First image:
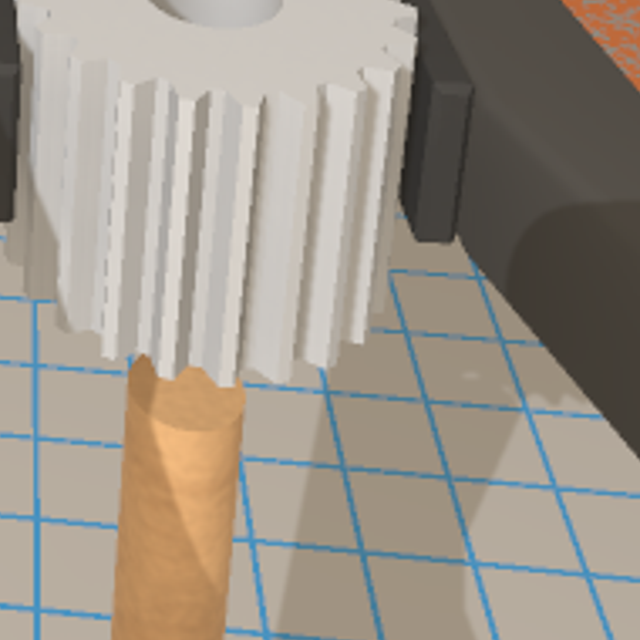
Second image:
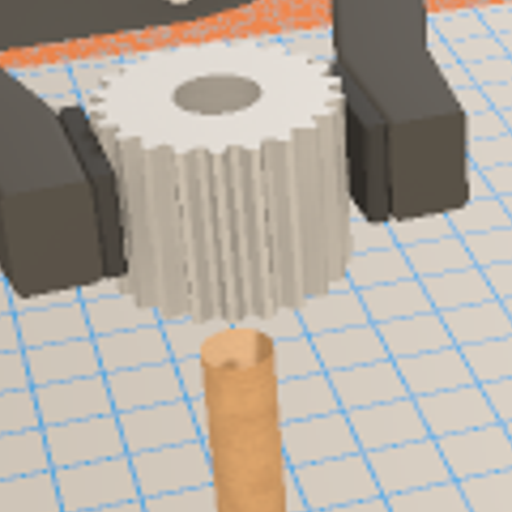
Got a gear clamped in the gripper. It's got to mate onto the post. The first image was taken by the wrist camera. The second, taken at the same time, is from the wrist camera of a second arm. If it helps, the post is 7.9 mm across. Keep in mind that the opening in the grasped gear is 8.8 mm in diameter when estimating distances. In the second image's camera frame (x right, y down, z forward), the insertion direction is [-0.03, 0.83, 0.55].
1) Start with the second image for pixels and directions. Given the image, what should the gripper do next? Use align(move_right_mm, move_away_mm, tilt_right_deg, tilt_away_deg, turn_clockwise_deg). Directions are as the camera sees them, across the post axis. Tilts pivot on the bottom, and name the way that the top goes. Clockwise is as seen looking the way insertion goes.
align(-0.4, -0.1, 0, 0, 0)
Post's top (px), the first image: (186, 387)
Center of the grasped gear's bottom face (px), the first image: (190, 247)
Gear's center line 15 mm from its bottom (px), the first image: (206, 48)
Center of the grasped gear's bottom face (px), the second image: (232, 259)
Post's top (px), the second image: (237, 348)
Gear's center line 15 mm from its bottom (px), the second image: (220, 131)
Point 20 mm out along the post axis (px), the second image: (222, 186)
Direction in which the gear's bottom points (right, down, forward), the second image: [-0.03, 0.83, 0.55]
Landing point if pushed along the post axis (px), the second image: (240, 347)
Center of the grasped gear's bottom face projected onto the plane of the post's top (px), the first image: (180, 387)

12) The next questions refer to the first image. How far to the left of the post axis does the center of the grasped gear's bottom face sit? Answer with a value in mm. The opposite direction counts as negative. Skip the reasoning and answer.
0.4
